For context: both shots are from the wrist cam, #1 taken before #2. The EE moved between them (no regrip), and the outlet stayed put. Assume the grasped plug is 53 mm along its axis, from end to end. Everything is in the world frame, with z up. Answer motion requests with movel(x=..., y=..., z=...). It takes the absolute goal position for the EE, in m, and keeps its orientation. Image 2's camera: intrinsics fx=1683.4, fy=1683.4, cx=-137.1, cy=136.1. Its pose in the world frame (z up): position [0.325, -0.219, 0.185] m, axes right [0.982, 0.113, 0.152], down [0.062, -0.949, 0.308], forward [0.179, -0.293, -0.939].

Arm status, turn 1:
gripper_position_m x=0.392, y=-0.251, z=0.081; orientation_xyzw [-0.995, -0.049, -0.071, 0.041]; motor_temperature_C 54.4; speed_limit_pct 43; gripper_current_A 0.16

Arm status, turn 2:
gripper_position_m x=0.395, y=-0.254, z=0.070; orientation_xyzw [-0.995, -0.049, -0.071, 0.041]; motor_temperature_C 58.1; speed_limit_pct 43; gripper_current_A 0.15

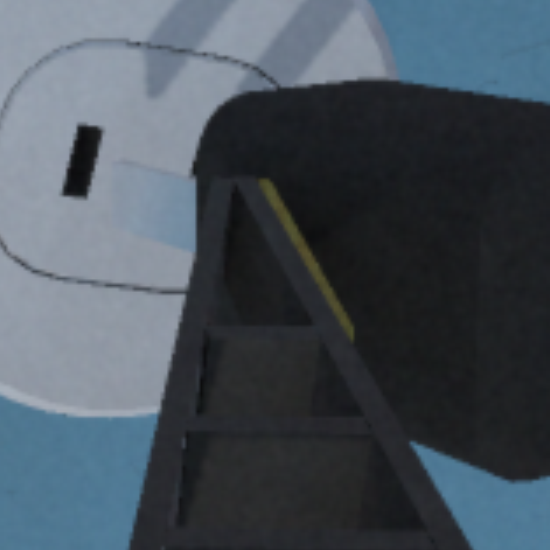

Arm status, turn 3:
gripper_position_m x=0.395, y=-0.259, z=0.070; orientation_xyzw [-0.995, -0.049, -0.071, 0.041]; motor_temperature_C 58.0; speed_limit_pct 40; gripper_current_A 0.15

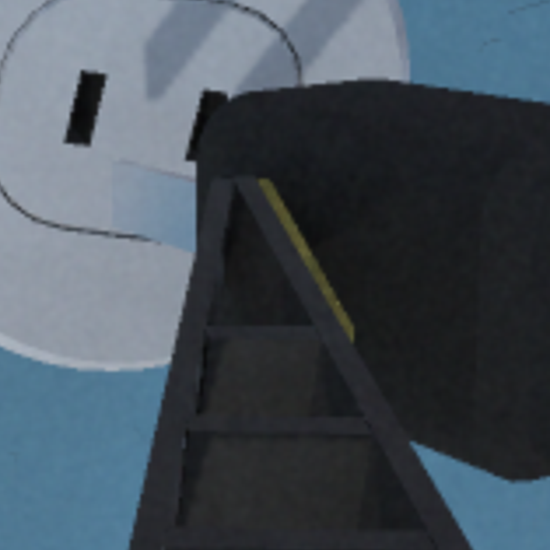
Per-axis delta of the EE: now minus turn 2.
x=0.000, y=-0.005, z=0.000
